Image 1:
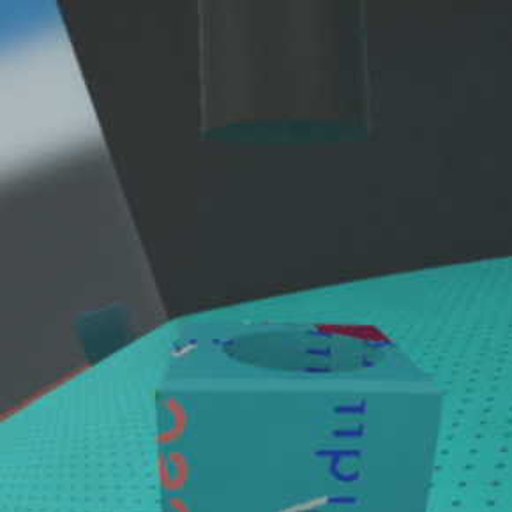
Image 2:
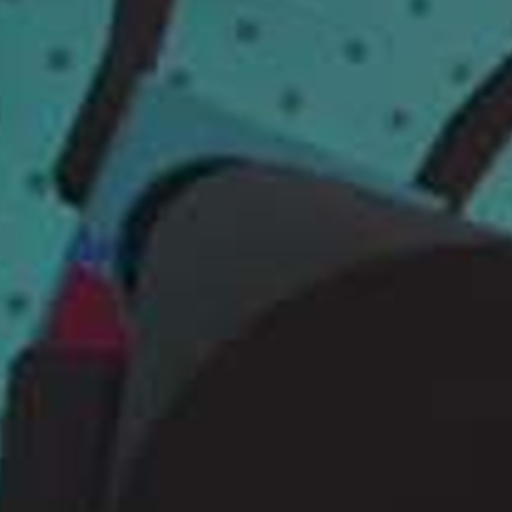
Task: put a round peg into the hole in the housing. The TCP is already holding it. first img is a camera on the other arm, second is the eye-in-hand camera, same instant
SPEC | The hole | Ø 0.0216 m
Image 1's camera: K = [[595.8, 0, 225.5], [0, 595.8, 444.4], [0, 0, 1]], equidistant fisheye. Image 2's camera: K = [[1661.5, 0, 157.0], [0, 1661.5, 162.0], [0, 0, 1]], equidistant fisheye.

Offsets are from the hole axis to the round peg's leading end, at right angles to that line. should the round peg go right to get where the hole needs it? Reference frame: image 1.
yes
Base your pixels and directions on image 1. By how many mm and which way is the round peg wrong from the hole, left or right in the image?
2.8 mm left
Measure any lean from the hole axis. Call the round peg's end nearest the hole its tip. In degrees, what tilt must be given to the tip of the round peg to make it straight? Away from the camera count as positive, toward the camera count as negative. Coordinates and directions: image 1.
+3°
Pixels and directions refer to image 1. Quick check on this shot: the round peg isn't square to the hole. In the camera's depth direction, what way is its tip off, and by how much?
Toward the camera, 3°
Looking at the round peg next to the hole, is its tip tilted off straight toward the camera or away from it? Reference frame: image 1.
Its tip is tilted off toward the camera.
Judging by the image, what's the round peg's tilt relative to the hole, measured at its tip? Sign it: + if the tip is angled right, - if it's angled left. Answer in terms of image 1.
2°
